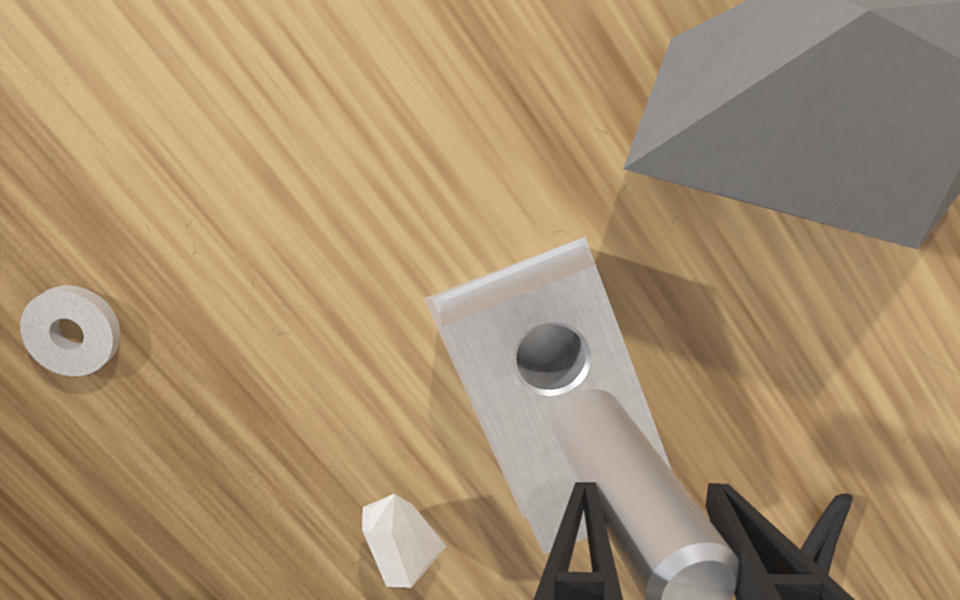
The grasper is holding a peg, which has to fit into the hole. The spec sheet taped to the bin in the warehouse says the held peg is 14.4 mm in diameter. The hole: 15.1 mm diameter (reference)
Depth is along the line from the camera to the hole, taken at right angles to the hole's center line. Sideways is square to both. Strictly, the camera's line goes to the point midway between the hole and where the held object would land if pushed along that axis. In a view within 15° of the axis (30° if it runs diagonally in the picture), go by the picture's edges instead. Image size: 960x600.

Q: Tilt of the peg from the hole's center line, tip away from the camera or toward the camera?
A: toward
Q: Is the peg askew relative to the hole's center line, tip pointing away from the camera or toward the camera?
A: toward
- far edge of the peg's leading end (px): (592, 439)
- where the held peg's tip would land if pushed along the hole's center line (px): (568, 379)
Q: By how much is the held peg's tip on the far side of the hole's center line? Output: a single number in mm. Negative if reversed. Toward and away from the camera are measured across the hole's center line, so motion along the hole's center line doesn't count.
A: 5.8
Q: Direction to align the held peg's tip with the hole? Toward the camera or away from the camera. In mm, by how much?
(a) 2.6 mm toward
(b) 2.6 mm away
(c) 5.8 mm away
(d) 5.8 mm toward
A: d
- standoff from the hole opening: 18.6 mm
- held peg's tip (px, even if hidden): (584, 417)
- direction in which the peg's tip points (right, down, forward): [-0.21, -0.38, 0.90]
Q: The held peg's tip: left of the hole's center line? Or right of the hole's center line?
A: right
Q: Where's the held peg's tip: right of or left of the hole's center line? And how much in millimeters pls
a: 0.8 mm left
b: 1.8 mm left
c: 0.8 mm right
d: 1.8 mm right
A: d
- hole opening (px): (551, 359)
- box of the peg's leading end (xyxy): [557, 392, 611, 442]
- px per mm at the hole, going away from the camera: 4.3
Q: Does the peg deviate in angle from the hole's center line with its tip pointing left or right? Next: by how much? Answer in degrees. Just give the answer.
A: 7 deg left
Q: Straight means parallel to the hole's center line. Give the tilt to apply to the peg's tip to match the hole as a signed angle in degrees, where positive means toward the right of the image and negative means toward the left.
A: +7°
